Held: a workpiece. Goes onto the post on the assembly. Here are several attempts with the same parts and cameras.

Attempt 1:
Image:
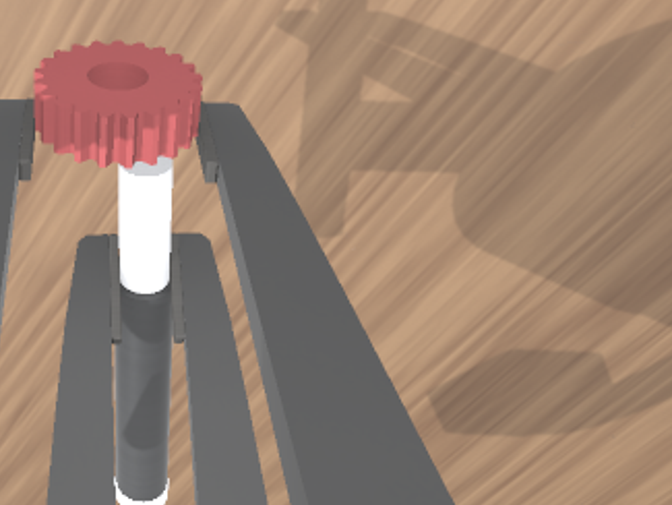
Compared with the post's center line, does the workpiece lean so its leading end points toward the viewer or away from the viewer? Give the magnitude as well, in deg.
0°

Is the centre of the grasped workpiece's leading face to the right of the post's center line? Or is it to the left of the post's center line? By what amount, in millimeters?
5.2 mm left
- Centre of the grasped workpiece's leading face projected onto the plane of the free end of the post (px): (116, 162)

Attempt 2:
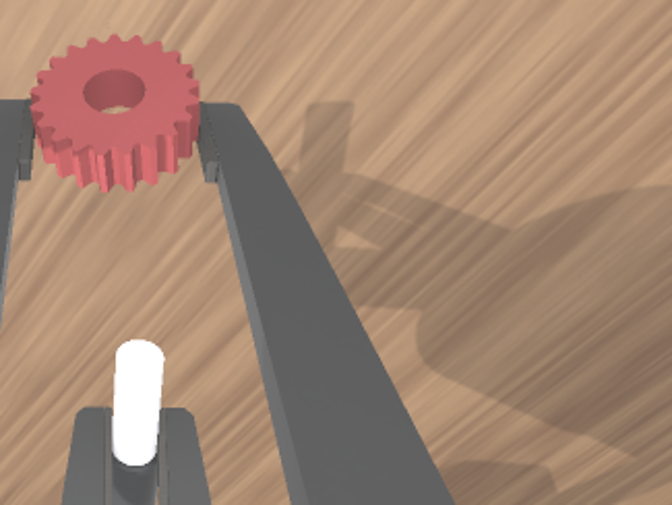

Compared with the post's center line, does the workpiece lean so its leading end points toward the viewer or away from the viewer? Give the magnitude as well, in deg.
17° away

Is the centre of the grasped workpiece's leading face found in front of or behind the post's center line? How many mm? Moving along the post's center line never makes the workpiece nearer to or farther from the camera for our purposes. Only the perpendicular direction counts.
3.1 mm behind

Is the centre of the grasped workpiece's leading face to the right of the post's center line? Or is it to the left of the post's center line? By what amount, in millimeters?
6.4 mm left
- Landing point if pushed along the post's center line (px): (108, 343)

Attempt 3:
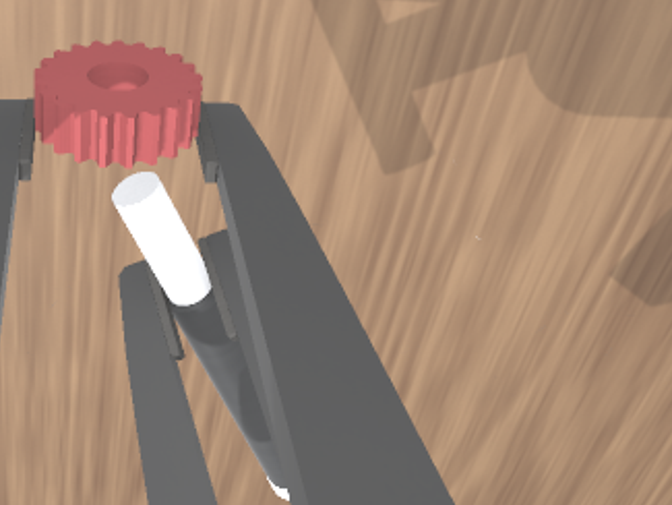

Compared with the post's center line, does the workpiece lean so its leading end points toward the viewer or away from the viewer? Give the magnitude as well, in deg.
7° away

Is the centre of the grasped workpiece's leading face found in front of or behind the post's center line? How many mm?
3.6 mm in front

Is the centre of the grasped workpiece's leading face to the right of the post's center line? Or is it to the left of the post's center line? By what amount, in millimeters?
2.7 mm right
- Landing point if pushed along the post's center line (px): (153, 191)

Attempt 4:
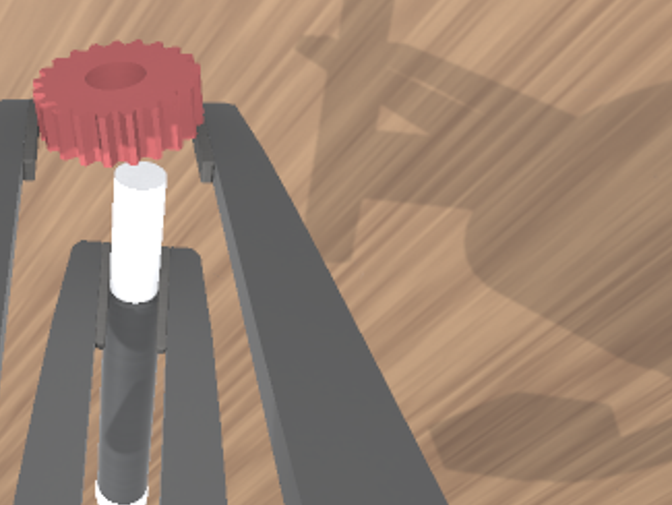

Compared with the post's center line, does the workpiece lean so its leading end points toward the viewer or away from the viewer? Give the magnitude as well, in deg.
0°

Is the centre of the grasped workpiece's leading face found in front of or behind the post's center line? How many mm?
2.6 mm in front

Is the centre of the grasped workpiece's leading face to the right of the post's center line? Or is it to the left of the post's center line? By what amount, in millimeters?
3.8 mm left
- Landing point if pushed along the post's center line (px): (118, 182)

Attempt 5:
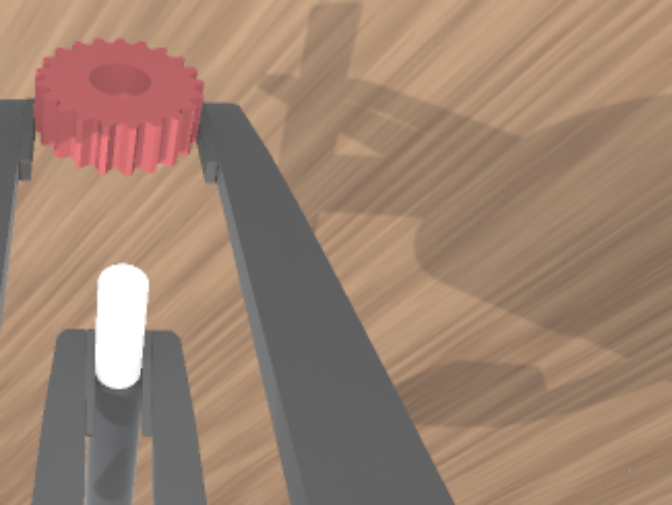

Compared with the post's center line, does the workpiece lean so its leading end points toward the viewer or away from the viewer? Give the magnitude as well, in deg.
4° toward

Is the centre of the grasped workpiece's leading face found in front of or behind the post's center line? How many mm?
8.1 mm behind

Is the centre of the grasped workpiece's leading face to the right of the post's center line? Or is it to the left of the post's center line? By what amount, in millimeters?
3.1 mm left
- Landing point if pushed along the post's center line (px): (109, 249)

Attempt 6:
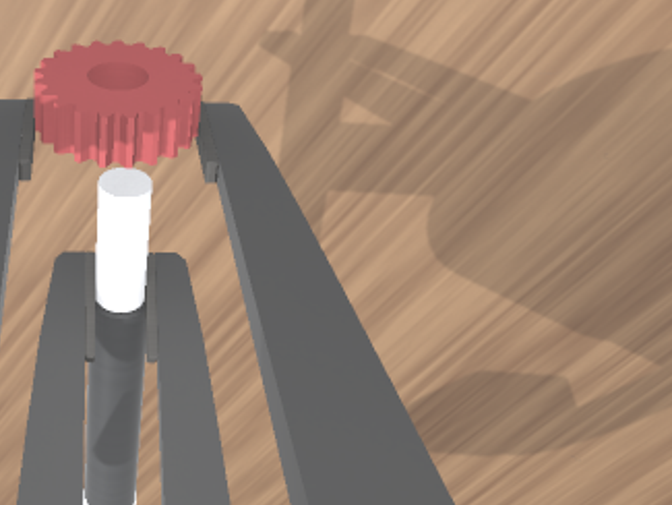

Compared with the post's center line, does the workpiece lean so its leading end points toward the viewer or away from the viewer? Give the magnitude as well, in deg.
0°

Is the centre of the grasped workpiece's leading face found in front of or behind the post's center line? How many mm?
1.2 mm behind

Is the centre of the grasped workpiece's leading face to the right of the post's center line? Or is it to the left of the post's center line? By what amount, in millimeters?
2.1 mm left
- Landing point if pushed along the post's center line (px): (113, 177)

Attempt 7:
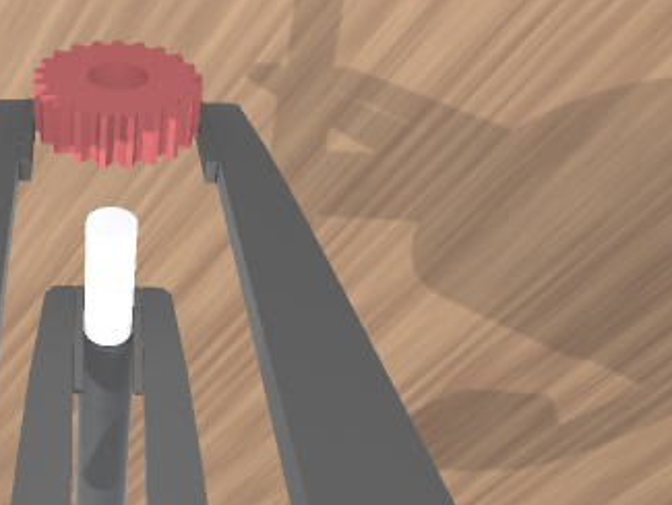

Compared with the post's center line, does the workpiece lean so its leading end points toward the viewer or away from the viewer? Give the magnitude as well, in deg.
0°

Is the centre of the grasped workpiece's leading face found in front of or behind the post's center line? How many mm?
0.0 mm

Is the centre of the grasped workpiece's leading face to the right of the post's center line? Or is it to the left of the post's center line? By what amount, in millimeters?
0.0 mm
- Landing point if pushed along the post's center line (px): (112, 222)

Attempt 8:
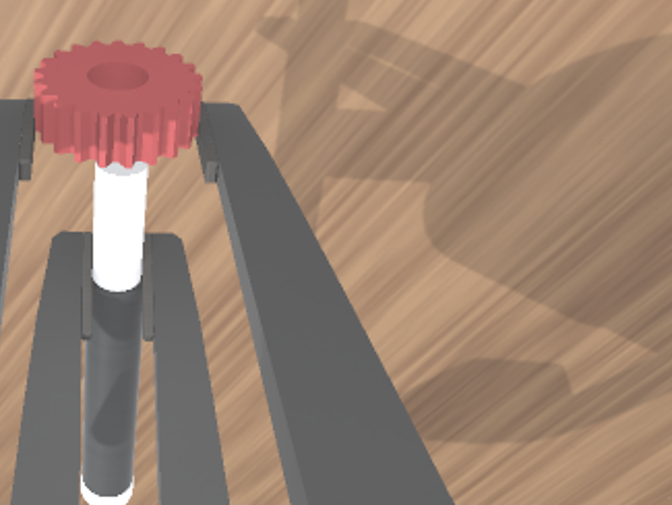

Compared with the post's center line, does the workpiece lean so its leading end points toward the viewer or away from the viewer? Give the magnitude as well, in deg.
0°

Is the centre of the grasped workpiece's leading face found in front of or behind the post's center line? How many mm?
1.6 mm in front

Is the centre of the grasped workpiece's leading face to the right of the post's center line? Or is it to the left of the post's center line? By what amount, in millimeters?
1.3 mm left
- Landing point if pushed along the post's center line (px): (114, 165)
